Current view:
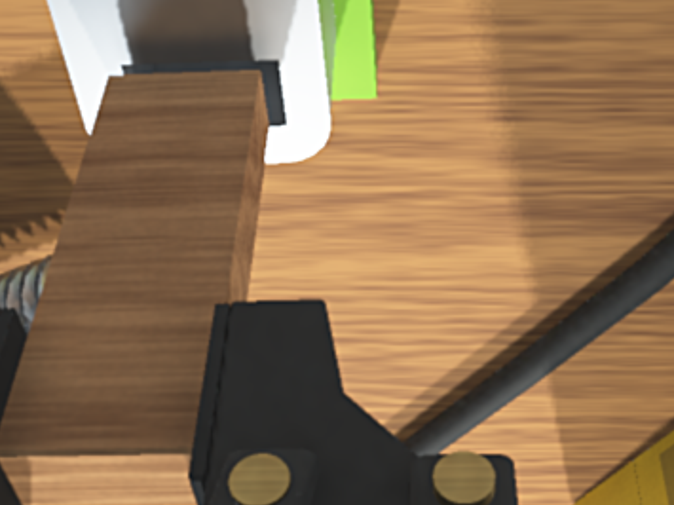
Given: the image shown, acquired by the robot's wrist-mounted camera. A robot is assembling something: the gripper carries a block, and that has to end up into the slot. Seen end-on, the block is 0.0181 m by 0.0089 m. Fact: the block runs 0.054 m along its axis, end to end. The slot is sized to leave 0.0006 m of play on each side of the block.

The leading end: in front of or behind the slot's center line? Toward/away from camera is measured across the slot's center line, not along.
in front
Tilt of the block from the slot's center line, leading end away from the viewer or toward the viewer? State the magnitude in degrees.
toward, 0.3°
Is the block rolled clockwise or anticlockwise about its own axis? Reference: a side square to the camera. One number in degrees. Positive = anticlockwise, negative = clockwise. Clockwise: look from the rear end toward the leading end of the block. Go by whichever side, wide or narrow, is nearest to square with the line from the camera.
19.4
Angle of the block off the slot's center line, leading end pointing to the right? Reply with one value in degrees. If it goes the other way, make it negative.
-0.1
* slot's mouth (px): [206, 96]
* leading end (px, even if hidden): [191, 100]
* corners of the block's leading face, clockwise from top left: [113, 75], [257, 71], [266, 125], [127, 129]
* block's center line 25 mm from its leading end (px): [159, 247]
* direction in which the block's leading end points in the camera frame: [0.02, -0.73, 0.68]
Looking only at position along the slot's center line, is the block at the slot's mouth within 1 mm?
no
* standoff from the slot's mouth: 3 mm
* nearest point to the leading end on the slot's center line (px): [202, 113]
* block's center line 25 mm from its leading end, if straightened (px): [159, 246]
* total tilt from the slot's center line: 0.3°
